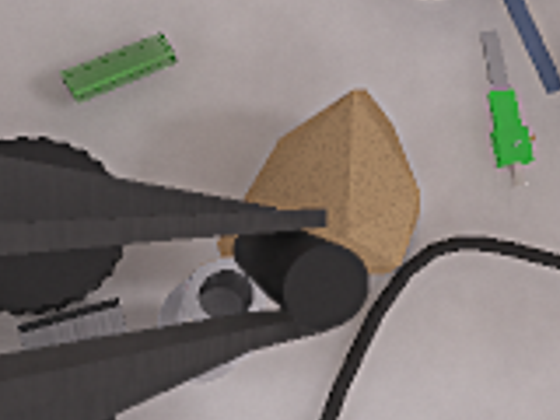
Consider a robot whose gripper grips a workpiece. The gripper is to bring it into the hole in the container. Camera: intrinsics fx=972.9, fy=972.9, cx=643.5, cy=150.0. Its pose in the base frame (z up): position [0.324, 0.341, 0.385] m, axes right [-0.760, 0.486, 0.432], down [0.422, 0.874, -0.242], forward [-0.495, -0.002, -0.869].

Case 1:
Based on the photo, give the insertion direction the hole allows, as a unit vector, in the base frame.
[0.00, 0.00, -1.00]
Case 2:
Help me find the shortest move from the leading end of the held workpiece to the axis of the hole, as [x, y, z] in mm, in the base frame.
[1.4, -0.9, 0.0]
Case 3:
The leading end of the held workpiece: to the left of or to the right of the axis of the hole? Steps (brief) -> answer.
Tip at (262, 248), hole at (226, 295)
Gap along the axis ≈ 68.8 mm
Pushed straight in, it lands at (234, 295)
Its miss has a component of 7.9 px right
Scale that way ≈ 4.8 px/mm
Offset = 7.9 / 4.8 = 1.6 mm
Answer: right
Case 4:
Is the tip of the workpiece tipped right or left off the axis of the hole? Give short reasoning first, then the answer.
Tip at (262, 248)
30 mm back along its center line: (319, 282)
If it were straight, that would be at (282, 214)
The difference has a component of 45.7 px right
At about 7.61 px/mm, that's 45.7 / 7.61 = 6.0 mm
Its upper end leans asin(6.0 / 30) = 12° that way, so its tip points left
Answer: left
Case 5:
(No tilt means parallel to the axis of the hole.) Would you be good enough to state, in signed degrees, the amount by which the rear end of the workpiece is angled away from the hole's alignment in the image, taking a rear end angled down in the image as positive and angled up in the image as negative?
+17°
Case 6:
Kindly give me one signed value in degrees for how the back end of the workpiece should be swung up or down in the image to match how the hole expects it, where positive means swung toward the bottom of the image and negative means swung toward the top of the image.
-17°
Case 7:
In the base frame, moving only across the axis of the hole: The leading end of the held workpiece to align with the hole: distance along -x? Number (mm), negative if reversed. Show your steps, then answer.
Move right ≈ -1.6 mm, along [-0.84, 0.54, 0.00]
Move toward the bottom of the picture ≈ 0.0 mm, along [0.54, 0.84, 0.00]
x: -1.6 × -0.84 + 0.0 × 0.54 = 1.3 mm
Answer: -1.3
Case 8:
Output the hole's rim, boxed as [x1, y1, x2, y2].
[198, 269, 254, 321]
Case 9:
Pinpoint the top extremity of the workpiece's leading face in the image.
(267, 220)
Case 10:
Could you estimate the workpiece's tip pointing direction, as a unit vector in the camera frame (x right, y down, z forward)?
[-0.58, -0.08, 0.81]
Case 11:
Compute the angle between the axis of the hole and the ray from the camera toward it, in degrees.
7
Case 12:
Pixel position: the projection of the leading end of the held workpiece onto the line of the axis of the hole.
(251, 247)
